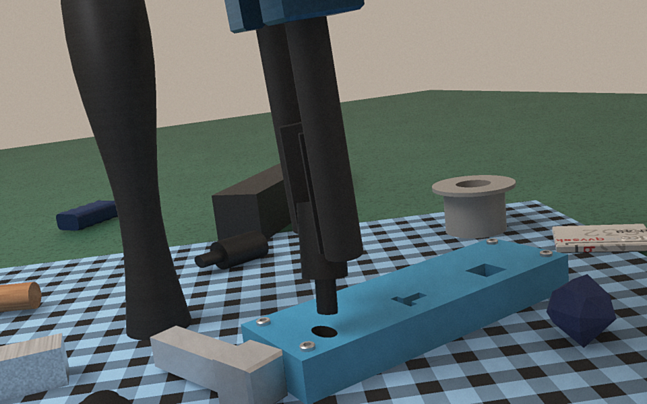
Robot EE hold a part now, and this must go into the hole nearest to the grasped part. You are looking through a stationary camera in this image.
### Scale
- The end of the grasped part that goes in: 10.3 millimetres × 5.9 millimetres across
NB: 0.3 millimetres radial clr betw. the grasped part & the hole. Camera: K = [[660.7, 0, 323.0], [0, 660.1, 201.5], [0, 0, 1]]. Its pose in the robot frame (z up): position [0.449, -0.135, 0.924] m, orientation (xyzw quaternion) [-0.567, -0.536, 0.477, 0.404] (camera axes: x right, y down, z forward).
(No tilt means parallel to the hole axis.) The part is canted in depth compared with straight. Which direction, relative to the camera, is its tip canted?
Toward the camera
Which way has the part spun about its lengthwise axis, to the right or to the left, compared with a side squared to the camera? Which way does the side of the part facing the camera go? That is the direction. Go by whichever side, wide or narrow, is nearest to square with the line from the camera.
right
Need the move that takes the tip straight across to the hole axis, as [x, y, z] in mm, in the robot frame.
[-0.1, -1.7, 0.0]
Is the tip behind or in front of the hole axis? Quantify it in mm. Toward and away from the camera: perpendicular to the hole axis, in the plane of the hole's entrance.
0 mm
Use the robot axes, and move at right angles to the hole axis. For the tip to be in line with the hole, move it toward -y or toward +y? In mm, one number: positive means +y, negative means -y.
-2
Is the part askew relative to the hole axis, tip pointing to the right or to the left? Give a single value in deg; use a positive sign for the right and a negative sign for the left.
-2
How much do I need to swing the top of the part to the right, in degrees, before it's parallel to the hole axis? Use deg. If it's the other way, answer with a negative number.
-2
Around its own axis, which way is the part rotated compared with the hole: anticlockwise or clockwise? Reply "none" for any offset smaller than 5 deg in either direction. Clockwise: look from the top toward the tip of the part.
clockwise
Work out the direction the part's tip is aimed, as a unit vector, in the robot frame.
[0.24, -0.02, -0.97]
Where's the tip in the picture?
(327, 312)
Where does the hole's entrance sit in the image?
(324, 331)
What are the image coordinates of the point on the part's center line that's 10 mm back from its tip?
(325, 279)
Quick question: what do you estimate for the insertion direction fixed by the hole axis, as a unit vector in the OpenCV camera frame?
[0.11, 0.97, 0.22]
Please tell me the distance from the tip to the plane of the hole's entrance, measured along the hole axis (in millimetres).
6 mm
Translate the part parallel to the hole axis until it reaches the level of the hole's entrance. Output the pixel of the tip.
(329, 331)
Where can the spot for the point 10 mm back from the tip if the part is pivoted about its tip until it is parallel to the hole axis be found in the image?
(324, 281)
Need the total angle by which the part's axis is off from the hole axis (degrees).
14 deg
